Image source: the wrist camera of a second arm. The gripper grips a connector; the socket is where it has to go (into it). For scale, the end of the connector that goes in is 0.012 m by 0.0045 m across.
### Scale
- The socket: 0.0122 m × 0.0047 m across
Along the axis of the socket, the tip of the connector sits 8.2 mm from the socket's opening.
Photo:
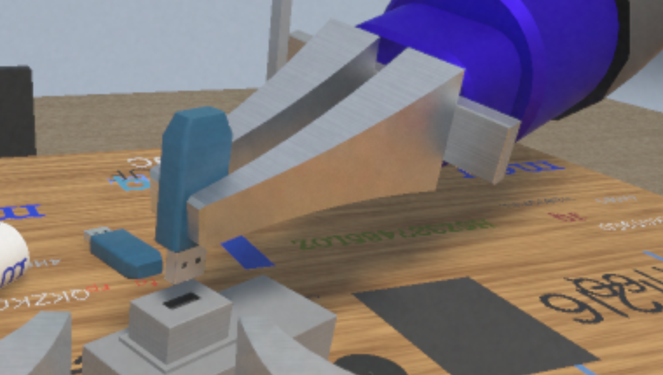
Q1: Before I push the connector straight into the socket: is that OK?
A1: Yes. It's lined up and straight, so slide it straight in.
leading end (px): [184, 276]
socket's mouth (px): [181, 300]
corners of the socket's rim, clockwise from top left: [161, 303], [191, 291], [202, 298], [171, 310]
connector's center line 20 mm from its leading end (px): [190, 214]
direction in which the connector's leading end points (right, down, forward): [-0.09, 0.88, 0.47]
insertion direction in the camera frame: [-0.09, 0.88, 0.47]
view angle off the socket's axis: 60°
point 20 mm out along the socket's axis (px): [187, 240]
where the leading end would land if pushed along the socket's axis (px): [182, 301]
